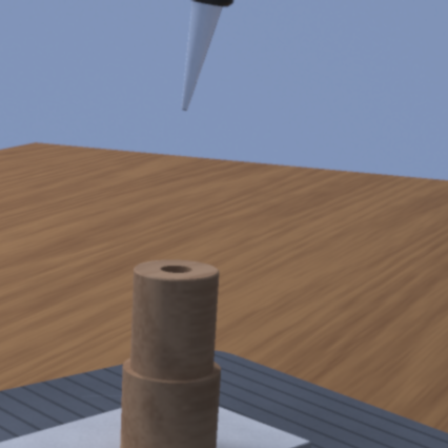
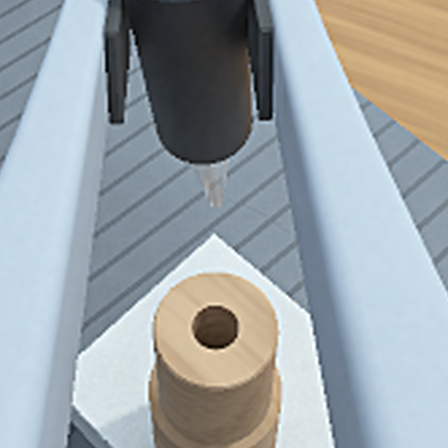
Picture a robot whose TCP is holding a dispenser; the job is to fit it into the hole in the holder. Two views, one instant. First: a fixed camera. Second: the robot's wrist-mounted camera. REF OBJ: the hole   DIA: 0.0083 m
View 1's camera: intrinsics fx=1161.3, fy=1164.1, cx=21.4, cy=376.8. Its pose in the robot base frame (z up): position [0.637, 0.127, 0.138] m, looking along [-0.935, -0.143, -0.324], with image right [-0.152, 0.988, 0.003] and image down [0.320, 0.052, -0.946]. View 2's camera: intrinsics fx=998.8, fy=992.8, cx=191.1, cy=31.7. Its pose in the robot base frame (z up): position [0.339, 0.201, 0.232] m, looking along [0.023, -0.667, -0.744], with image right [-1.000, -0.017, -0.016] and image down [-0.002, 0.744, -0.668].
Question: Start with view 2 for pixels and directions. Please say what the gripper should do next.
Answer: Swing the dispenser's tail end 3.3° right and 9.9° to the far side, pivoting on its bottom. Then guide it straight in.
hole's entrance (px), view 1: [176, 269]
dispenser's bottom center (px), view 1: [184, 109]
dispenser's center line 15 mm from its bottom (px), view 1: [197, 48]
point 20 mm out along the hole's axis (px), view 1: [179, 192]
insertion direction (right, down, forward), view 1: [0.00, 0.95, 0.32]
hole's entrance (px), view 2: [215, 327]
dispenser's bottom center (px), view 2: [216, 203]
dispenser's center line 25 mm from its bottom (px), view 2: [205, 127]
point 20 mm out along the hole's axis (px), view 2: [215, 272]
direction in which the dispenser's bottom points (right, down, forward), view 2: [0.08, 0.53, 0.85]
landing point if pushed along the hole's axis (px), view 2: [215, 327]
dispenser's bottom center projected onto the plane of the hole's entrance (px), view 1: [176, 269]
